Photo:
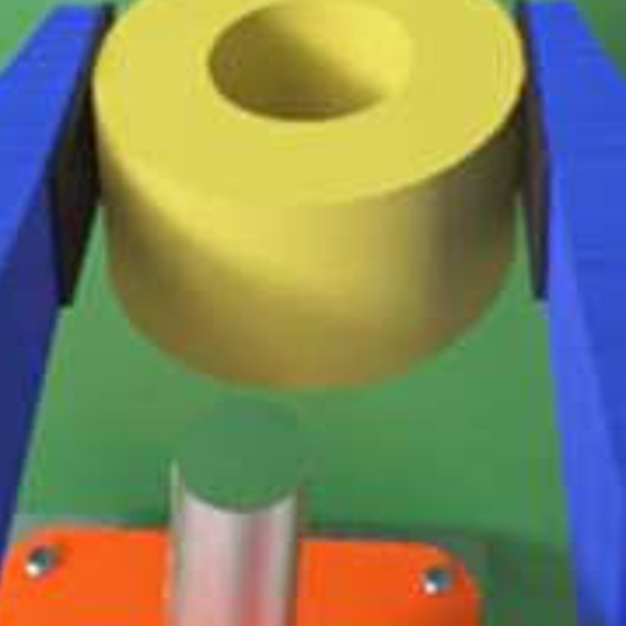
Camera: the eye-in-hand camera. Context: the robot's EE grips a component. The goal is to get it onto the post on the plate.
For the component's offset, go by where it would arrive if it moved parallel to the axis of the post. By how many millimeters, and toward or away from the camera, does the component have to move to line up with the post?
3 mm away from the camera.

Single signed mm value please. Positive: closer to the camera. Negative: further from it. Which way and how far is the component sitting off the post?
3

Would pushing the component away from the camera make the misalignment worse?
No

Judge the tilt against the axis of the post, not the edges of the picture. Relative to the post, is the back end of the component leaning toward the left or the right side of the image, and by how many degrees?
Toward the left side, 5 degrees

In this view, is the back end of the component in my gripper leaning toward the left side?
Yes

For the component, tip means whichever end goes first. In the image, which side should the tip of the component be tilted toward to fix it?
Left

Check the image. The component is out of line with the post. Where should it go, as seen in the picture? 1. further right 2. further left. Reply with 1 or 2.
2
